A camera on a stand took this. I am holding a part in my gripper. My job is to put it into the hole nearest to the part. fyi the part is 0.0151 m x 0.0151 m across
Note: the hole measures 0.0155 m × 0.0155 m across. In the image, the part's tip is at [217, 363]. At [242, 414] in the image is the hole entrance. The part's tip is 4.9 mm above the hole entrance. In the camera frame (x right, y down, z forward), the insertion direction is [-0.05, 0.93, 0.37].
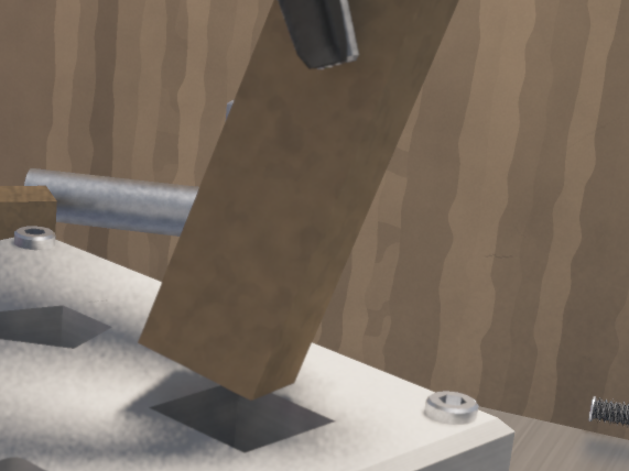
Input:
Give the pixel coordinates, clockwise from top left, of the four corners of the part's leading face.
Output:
[137, 342], [186, 329], [294, 383], [251, 400]
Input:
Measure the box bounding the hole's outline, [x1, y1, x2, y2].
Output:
[148, 379, 336, 453]
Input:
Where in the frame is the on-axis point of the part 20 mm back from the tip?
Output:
[282, 206]
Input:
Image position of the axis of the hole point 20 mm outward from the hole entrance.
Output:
[257, 251]
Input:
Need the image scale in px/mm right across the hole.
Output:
8.6
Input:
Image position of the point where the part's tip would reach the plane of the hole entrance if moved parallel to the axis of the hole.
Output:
[214, 401]
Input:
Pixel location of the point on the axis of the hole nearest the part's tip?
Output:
[245, 375]
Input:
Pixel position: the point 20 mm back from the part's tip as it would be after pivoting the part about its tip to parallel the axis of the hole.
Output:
[231, 199]
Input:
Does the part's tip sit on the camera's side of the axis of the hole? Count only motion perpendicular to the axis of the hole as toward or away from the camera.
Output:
No
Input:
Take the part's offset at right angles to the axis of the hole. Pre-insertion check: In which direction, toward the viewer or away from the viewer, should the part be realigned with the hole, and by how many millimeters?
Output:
Toward the viewer, 3.1 mm
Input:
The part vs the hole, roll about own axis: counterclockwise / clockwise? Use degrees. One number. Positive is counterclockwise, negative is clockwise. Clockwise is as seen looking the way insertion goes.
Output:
21
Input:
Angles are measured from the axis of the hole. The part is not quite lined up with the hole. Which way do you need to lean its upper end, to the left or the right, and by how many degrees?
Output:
To the left, 17°
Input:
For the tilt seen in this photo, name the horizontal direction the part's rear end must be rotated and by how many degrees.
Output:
Left, 17°
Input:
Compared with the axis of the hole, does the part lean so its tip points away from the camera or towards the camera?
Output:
Towards
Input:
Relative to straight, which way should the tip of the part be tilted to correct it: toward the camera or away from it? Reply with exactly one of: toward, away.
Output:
away
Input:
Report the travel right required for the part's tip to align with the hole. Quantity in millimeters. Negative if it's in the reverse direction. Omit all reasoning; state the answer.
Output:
3.4
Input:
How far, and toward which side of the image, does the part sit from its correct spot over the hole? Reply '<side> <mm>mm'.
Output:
left 3.4mm
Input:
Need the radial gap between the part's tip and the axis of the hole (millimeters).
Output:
4.6
